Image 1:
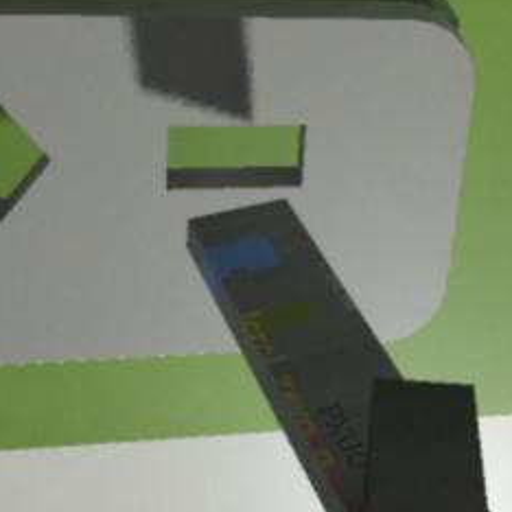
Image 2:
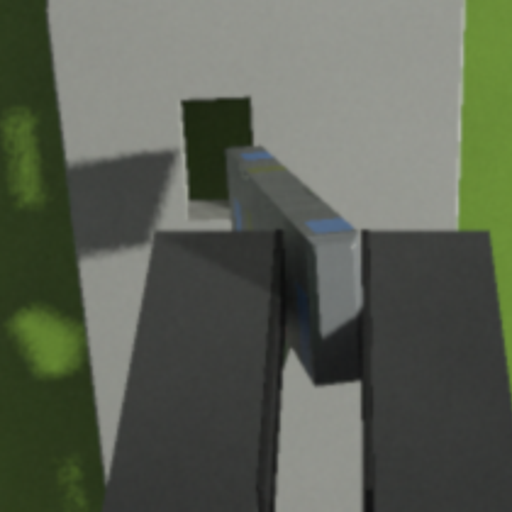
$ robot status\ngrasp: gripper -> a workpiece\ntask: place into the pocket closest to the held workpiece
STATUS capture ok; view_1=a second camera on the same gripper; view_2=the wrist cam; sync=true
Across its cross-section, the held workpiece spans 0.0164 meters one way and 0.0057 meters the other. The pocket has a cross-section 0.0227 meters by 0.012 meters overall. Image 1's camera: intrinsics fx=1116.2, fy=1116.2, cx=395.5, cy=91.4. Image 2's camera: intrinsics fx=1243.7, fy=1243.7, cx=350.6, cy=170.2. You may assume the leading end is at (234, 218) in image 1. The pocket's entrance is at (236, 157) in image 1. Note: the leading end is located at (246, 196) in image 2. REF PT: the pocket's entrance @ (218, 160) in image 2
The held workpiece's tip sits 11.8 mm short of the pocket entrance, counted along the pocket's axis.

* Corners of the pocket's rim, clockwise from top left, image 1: (167, 126), (306, 124), (302, 186), (166, 189)
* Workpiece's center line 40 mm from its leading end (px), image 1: (343, 403)
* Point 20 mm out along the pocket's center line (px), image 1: (246, 223)
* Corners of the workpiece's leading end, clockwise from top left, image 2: (230, 152), (255, 150), (261, 239), (237, 242)
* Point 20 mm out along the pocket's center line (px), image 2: (218, 216)
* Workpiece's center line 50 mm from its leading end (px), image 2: (301, 265)
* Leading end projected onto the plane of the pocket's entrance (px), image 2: (245, 164)
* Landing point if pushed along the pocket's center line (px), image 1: (229, 180)

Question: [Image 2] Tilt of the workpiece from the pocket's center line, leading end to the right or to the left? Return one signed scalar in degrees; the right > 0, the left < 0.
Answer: -7

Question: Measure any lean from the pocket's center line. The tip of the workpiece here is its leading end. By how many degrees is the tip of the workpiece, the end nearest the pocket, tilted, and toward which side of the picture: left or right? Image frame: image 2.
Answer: 7° to the left

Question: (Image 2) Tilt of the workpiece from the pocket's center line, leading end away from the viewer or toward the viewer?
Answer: Away

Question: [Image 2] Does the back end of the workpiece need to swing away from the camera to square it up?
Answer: Yes

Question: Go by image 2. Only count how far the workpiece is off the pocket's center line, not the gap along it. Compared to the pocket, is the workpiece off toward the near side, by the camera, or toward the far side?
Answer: Toward the far side, 0.8 mm.

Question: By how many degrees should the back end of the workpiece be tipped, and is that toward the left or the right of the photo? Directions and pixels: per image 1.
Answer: 16°, toward the left.

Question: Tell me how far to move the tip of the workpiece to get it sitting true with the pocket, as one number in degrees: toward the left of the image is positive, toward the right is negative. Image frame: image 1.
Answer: -16°

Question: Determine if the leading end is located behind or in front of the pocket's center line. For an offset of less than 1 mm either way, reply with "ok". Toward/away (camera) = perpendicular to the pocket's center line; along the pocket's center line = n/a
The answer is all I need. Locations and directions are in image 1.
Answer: Behind

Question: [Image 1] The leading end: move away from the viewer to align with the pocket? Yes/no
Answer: No
